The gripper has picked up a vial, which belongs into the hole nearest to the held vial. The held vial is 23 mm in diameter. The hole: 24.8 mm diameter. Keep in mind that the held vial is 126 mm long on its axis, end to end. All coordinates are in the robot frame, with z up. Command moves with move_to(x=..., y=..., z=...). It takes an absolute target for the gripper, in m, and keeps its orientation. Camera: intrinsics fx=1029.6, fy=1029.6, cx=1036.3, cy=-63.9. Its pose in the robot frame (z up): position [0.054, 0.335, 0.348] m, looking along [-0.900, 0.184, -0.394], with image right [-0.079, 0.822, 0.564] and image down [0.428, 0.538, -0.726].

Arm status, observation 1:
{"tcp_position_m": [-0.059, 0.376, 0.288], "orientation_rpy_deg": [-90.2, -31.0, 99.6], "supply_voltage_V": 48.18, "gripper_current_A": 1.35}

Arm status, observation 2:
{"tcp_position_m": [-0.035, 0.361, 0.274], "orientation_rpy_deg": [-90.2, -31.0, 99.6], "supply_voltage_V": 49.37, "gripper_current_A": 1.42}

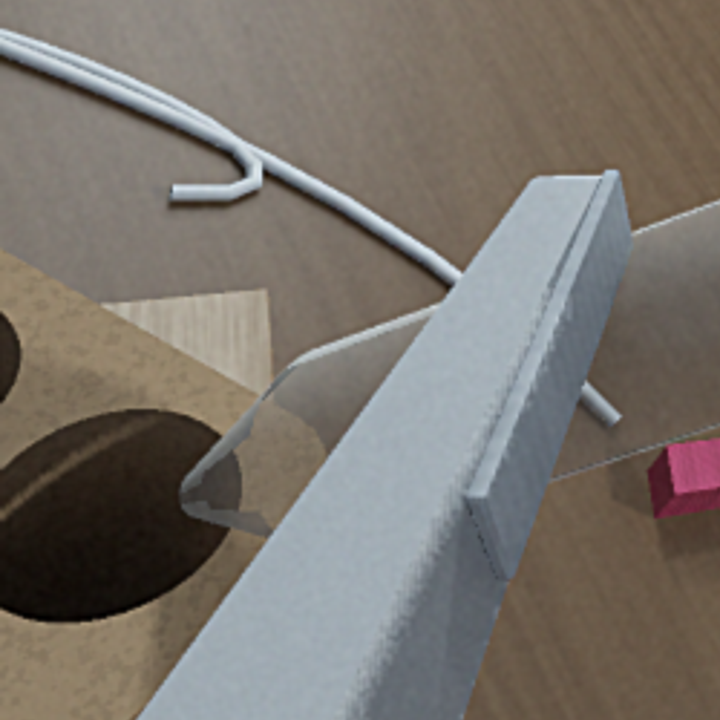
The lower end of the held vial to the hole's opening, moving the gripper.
move_to(x=-0.031, y=0.354, z=0.271)
